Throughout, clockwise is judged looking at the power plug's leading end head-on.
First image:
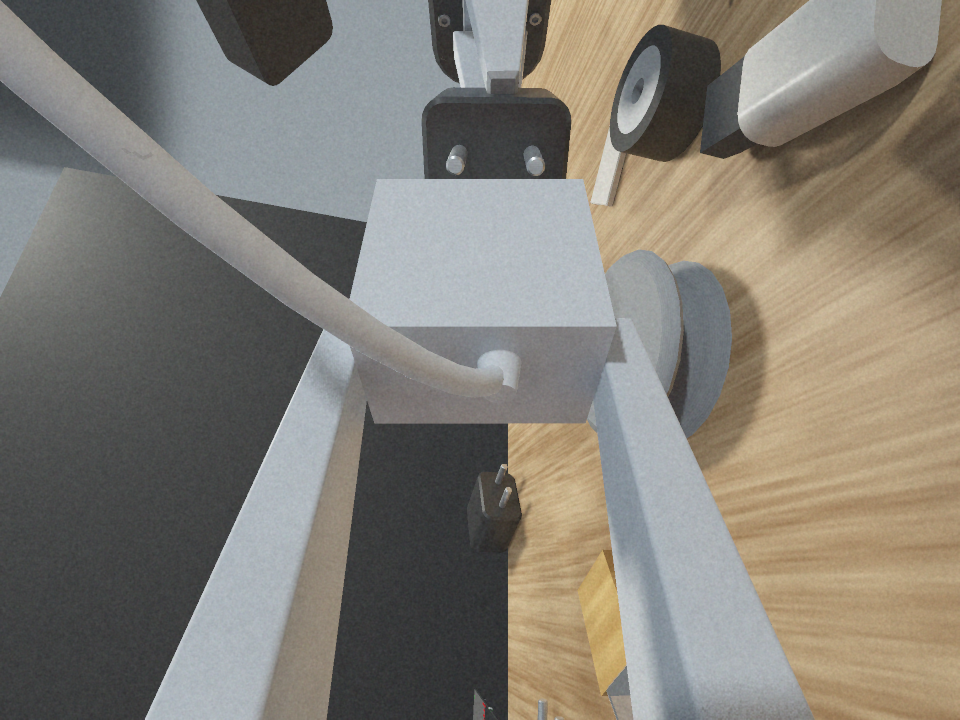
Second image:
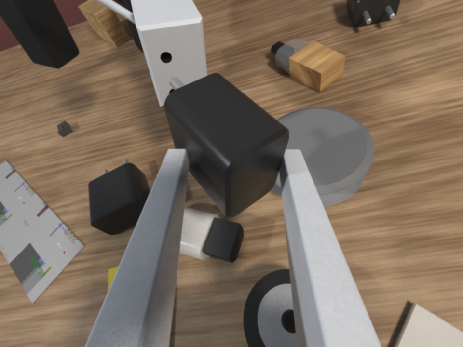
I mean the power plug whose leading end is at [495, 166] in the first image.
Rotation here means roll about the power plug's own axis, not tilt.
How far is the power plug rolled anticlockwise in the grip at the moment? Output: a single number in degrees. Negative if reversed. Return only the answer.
1
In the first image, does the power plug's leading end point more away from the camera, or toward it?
toward
